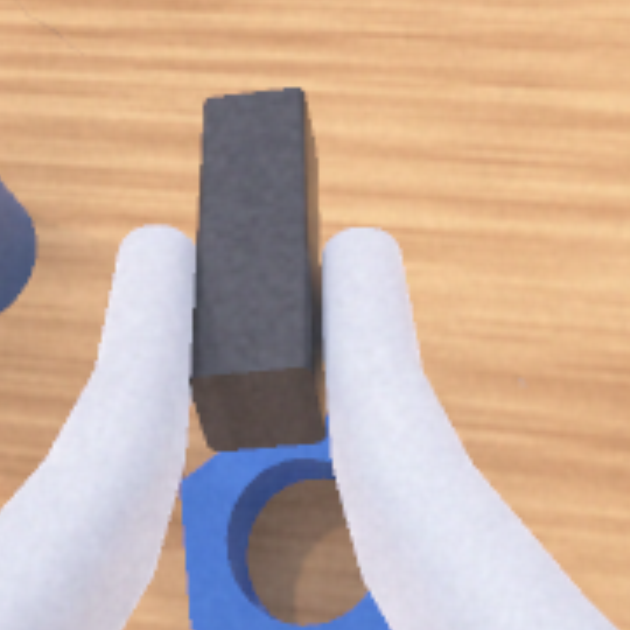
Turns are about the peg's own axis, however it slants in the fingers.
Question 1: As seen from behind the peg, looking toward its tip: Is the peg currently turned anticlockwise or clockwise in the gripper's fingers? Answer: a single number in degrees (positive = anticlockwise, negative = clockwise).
10
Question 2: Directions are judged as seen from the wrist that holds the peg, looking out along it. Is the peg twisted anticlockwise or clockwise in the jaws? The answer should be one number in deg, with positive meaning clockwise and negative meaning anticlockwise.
-10
